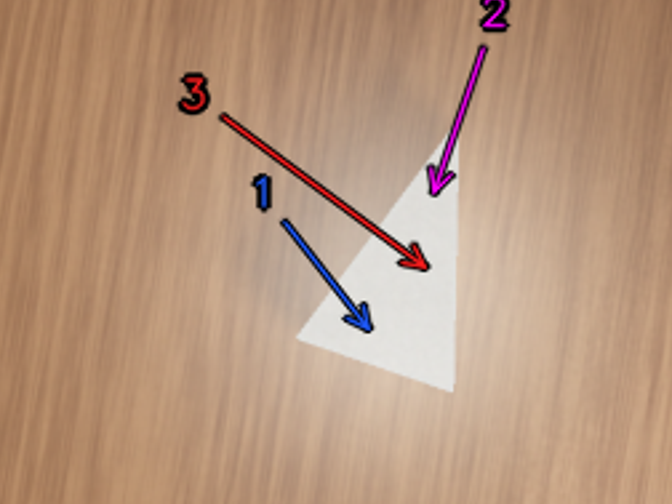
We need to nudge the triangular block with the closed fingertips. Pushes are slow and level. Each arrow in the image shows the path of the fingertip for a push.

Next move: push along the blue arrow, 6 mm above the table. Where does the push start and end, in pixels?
From (284, 222) to (368, 328)

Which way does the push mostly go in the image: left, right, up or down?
down

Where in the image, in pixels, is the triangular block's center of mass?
(402, 284)

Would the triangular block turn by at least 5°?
Yes
